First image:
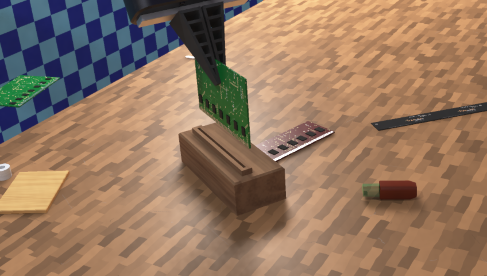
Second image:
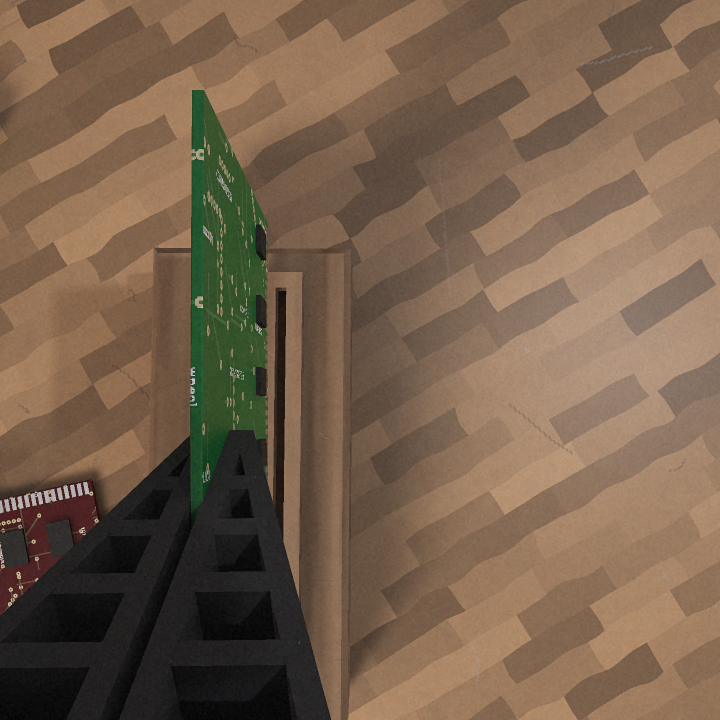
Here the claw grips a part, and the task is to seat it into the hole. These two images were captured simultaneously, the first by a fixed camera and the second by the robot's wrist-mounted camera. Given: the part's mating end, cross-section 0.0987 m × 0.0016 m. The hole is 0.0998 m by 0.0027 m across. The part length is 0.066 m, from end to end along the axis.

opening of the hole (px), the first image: (220, 146)
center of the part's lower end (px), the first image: (223, 127)
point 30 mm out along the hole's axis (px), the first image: (217, 118)
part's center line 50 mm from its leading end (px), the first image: (219, 77)
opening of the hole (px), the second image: (278, 487)
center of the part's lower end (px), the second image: (264, 447)
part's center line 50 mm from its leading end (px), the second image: (219, 459)
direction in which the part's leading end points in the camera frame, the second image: [0.00, 0.08, 1.00]
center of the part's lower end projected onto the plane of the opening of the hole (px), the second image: (277, 441)
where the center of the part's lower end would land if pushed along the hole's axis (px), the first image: (225, 150)
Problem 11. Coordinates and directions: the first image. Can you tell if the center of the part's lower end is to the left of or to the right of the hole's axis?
right
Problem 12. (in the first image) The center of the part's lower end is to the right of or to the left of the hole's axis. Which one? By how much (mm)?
right, 5.0 mm
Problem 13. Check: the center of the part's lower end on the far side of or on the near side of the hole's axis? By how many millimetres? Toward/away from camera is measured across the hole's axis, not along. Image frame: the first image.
near side, 10.2 mm
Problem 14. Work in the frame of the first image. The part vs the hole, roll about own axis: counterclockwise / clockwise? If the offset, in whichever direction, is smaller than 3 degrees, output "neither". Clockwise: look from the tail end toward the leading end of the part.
neither
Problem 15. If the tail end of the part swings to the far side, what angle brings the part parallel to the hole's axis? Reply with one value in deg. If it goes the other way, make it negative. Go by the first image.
1.3
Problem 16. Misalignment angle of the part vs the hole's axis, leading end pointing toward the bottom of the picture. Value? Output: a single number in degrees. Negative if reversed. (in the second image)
1.4
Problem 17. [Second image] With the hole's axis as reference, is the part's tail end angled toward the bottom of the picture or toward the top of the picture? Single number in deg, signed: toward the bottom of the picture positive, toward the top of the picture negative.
-1.4
